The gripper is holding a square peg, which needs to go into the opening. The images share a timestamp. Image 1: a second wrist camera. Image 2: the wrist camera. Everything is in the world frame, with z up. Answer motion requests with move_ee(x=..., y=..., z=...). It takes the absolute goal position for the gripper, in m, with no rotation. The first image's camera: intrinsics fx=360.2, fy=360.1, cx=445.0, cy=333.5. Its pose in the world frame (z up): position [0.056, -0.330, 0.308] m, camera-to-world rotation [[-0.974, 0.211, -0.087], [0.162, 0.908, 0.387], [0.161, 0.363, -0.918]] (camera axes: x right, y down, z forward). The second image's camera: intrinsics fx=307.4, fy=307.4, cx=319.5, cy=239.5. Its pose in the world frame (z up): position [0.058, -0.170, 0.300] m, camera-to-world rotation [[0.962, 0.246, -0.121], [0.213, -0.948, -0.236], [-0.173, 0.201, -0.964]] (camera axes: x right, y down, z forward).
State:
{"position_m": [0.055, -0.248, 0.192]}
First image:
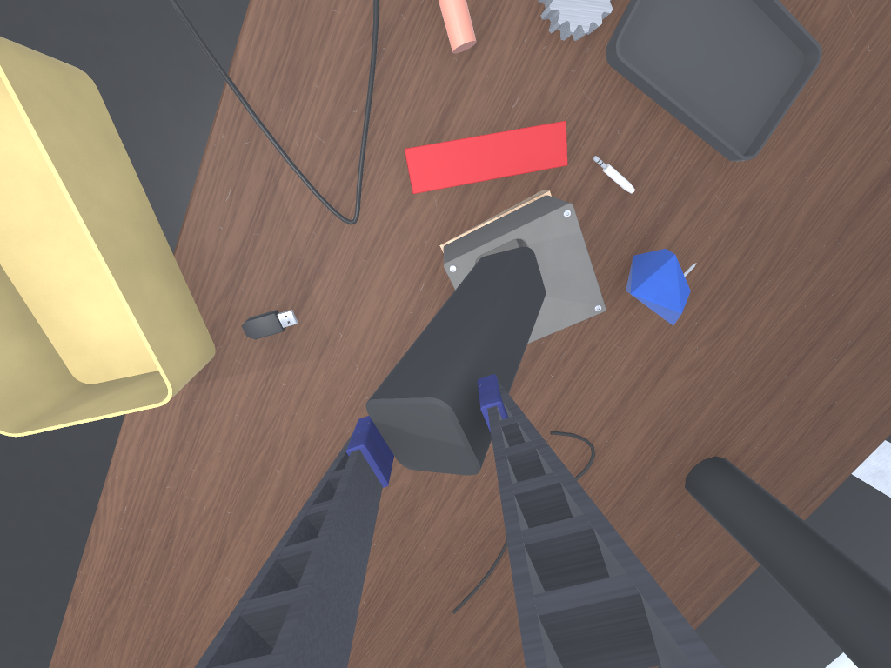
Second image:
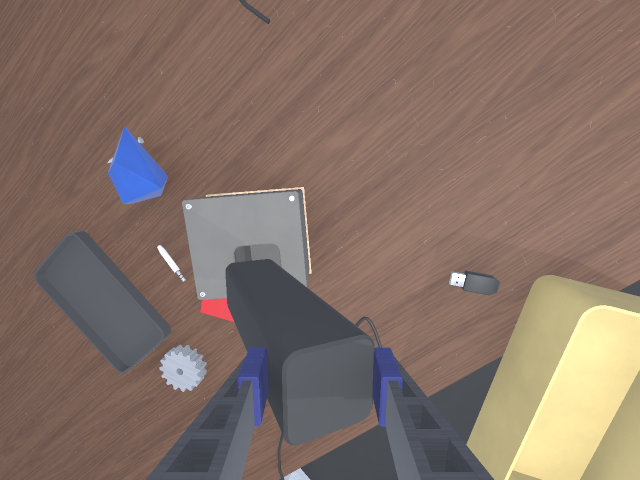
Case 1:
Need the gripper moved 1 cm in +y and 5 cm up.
move_ee(x=0.055, y=-0.238, z=0.242)
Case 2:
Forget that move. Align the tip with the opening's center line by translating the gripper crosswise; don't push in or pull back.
move_ee(x=0.053, y=-0.243, z=0.192)
